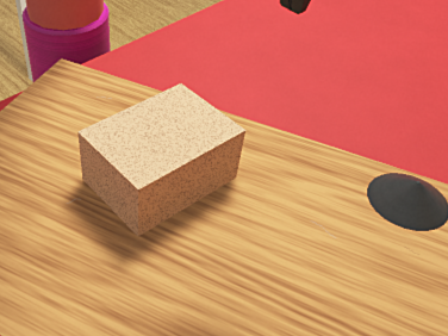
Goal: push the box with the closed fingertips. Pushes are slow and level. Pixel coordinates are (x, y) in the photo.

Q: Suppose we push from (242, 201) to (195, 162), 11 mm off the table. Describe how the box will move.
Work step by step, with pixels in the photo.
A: In the photo, it goes mostly left.
The center of mass is at (160, 155). Projected to the push's height, it's at (160, 168).
The push's line passes above the center of mass.
Pushing left, above the center of mass, turns it counterclockwise.
Answer: It slides, and turns counterclockwise by about 25° (seen from above).
